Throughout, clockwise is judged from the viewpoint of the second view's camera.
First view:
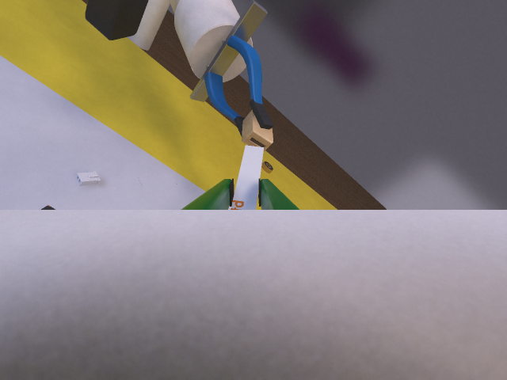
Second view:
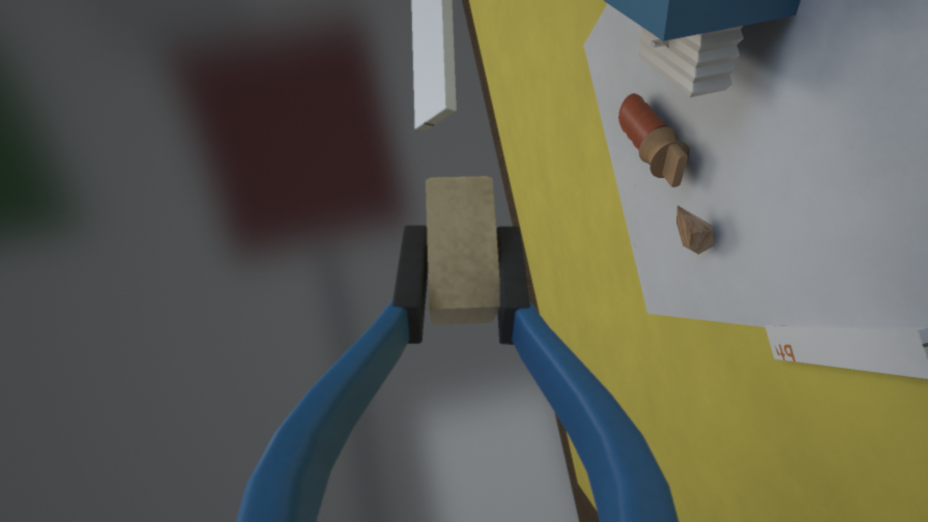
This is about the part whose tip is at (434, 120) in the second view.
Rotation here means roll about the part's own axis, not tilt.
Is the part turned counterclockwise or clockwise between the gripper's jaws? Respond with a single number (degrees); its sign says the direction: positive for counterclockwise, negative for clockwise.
4
